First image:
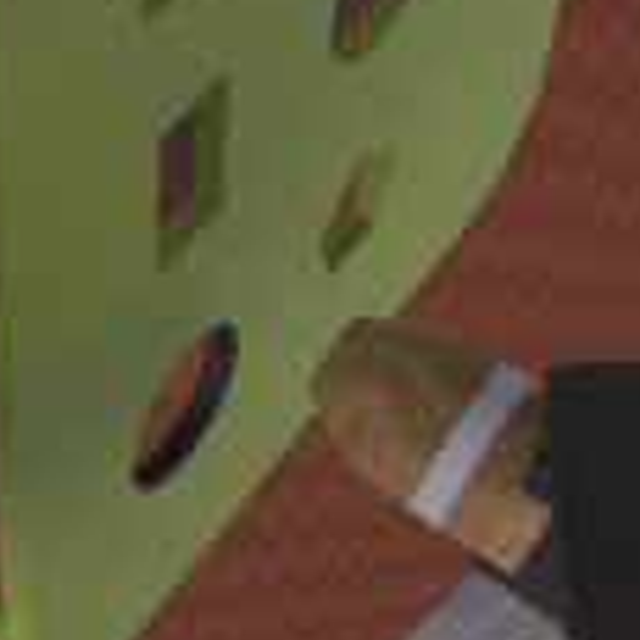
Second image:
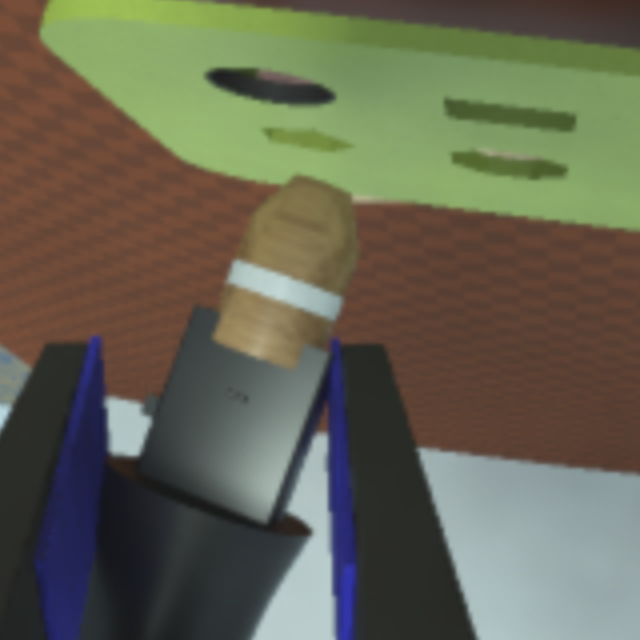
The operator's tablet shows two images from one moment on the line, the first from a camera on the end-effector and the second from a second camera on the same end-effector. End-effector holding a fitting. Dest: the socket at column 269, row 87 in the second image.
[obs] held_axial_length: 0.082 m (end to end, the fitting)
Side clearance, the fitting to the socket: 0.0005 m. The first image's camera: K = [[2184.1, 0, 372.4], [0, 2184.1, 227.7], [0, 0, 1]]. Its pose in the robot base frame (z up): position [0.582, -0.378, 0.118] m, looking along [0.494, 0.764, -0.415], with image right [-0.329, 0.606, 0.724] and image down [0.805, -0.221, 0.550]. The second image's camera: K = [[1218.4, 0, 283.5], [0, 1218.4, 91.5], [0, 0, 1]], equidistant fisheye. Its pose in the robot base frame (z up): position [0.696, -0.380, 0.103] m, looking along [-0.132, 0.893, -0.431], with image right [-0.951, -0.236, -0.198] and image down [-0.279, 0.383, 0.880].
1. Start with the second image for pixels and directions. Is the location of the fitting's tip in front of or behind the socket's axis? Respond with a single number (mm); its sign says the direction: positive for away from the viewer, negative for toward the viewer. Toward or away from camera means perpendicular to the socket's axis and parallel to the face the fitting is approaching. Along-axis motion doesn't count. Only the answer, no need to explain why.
+4.9
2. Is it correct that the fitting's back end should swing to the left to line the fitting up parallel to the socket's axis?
No
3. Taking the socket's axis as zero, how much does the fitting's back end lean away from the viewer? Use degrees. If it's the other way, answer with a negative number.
+3
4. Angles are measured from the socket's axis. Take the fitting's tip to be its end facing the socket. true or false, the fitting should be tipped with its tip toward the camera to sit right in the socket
false
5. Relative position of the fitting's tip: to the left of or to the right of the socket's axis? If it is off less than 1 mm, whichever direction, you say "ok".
Right
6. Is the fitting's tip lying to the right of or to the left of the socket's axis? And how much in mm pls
Right, 7.5 mm
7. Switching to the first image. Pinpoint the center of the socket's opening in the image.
(186, 408)
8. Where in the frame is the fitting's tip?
(332, 354)
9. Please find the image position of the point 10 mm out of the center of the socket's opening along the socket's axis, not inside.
(296, 468)
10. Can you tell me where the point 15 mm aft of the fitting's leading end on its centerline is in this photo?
(501, 464)
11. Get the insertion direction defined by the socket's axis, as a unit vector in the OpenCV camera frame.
[-0.85, -0.43, 0.30]
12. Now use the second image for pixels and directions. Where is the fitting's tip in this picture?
(323, 185)
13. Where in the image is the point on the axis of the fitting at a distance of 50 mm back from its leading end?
(168, 605)
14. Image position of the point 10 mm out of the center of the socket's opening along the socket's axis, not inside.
(253, 177)
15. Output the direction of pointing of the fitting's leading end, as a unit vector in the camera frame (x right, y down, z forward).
[0.34, -0.92, 0.17]
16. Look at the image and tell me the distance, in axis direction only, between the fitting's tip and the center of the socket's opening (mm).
8.7 mm
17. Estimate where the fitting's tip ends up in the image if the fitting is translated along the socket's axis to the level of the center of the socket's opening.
(335, 109)
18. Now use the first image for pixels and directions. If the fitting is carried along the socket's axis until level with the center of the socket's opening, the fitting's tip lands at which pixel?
(234, 302)
